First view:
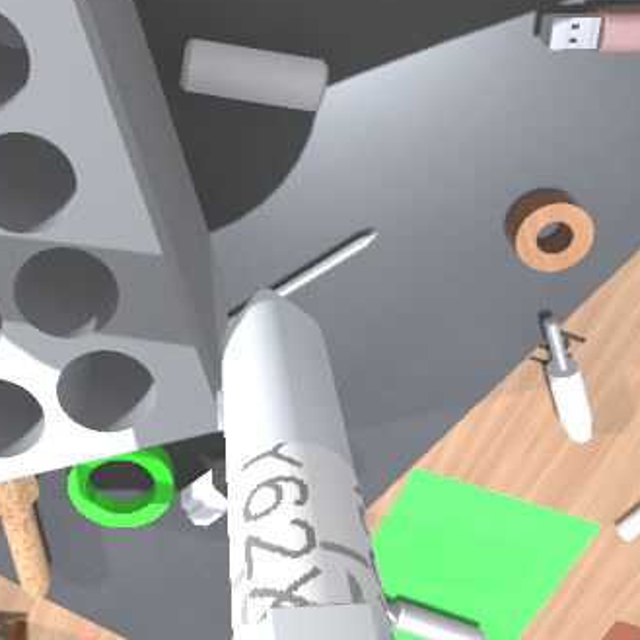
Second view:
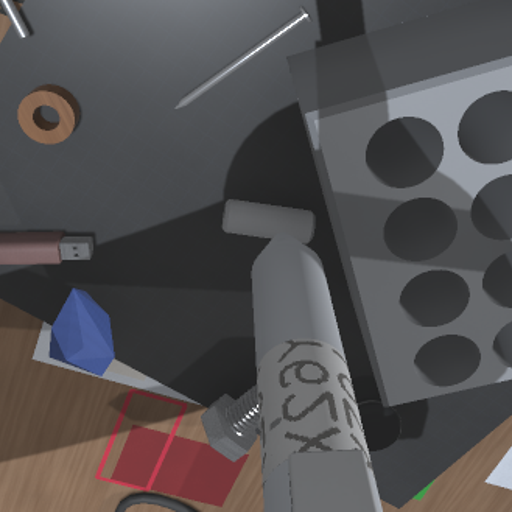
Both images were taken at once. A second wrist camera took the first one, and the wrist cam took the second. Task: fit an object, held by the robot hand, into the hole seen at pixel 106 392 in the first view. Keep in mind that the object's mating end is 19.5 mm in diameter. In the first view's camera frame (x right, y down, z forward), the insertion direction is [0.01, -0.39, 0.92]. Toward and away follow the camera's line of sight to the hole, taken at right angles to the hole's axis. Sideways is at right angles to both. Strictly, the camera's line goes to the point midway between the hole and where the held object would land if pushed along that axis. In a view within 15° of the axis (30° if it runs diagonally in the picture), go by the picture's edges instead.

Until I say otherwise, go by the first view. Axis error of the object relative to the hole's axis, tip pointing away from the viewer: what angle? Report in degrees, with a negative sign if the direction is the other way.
0

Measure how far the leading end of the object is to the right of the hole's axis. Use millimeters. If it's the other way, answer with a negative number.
+33.9

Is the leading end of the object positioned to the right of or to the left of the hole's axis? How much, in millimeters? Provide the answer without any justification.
right, 33.9 mm

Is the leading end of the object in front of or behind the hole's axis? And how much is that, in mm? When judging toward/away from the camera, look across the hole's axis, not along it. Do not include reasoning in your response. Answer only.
in front, 27.2 mm

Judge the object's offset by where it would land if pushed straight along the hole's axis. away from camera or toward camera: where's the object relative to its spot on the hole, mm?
toward camera, 27.2 mm
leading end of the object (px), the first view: [266, 298]
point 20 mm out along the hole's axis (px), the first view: [97, 454]
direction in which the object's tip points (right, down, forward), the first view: [0.01, -0.40, 0.92]
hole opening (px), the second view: [404, 153]
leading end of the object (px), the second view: [282, 239]
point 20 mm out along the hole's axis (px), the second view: [425, 184]
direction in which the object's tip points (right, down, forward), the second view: [-0.01, -0.39, 0.92]
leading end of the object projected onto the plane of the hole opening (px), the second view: [281, 233]
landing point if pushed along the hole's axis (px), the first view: [265, 290]
